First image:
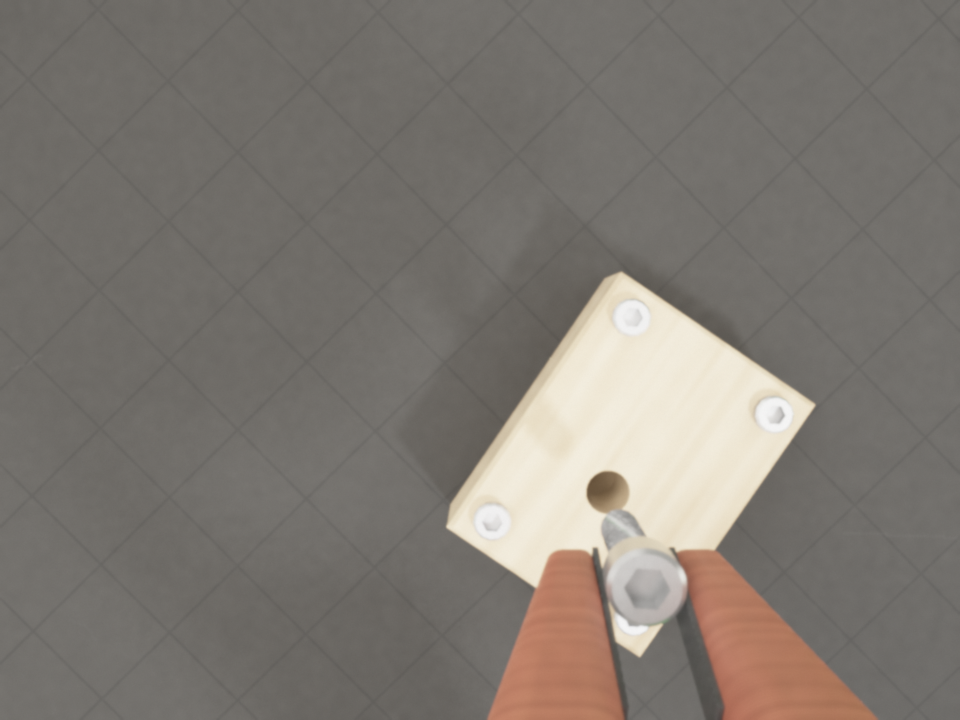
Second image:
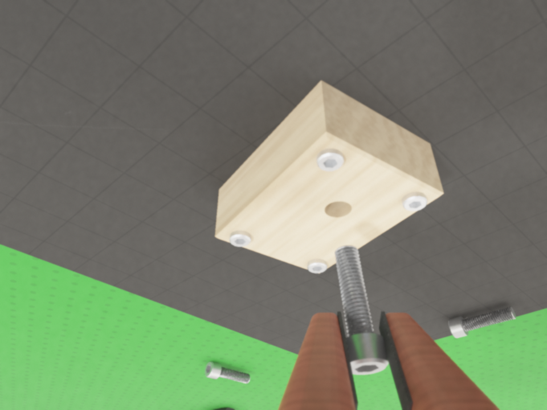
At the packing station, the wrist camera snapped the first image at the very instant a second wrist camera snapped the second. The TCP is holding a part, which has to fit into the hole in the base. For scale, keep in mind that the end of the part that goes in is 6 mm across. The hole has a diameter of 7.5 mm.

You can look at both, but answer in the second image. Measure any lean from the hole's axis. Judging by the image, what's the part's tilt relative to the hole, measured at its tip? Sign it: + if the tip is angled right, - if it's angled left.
-3°
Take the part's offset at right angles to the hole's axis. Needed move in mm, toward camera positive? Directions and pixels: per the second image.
-2 mm
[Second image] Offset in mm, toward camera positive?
2 mm
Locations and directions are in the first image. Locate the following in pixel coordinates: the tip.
(619, 527)
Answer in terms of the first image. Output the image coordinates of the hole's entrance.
(607, 492)
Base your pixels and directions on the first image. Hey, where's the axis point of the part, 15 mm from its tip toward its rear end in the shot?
(631, 555)
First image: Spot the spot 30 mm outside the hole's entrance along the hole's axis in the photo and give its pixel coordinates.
(642, 537)
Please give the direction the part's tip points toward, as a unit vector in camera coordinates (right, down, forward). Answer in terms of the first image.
[0.06, -0.04, 1.00]
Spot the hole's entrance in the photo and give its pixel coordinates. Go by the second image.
(338, 209)
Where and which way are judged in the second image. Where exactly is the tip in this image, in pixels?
(346, 250)
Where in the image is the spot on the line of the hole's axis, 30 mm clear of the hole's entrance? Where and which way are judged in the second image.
(348, 312)
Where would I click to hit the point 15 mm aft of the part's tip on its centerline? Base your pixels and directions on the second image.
(355, 306)
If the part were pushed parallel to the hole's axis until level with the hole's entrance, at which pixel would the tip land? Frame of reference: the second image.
(340, 204)
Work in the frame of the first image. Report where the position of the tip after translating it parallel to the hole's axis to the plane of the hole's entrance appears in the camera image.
(604, 506)
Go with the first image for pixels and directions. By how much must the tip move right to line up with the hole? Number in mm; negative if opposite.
0
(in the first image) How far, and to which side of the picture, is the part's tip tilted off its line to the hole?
3° to the right
